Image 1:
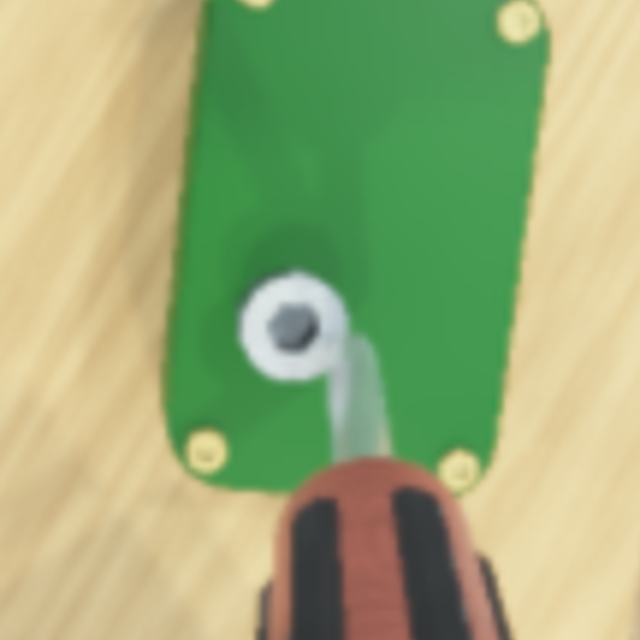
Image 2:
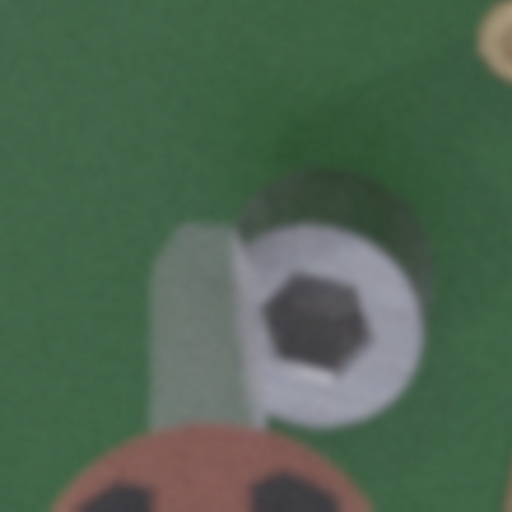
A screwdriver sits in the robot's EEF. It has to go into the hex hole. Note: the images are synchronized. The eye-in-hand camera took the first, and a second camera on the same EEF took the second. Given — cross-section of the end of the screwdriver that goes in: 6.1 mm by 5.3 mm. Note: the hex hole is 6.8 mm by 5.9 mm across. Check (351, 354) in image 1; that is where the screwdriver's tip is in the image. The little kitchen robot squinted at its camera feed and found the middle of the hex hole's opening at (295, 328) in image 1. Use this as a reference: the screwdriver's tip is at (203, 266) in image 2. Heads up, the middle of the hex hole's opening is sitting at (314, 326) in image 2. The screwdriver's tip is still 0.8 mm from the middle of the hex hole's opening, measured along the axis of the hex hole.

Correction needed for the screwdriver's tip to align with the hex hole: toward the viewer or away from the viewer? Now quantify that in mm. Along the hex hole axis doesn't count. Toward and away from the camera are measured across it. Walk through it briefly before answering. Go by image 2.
Image 2: leading end at (203, 266), hex hole at (314, 326)
Image 1: leading end at (351, 354), hex hole at (295, 328)
Let g be the gap along the axis, d the offset away from image 2's camera, and s the offset to the right in image 2
s ≈ -7.4 mm
In image 2 it looks -1.6 mm out along the axis: 0.47 g + 0.88 d + 0.03 s = -1.6
In image 1 it looks 7.1 mm out along the axis: 0.21 g - 0.6 d - 0.77 s = 7.1
Solving: g = 0.9 mm, d = -2.0 mm
Answer: away, 2.0 mm
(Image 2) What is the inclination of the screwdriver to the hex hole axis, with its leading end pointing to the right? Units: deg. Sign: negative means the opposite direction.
-6
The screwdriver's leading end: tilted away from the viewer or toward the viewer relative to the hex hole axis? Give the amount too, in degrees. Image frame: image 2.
away, 11 degrees
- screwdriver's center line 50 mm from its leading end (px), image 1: (371, 543)
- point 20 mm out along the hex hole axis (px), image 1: (321, 357)
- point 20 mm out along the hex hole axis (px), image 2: (270, 497)
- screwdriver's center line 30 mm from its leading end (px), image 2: (207, 446)
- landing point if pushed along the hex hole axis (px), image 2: (205, 260)
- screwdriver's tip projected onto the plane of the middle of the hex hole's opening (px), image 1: (350, 353)
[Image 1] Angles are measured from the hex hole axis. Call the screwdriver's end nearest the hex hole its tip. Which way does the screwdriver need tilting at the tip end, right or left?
Left
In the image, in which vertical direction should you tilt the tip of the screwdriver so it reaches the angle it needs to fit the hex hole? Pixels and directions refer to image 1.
Down
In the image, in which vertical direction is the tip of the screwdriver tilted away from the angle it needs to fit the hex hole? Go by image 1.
Up
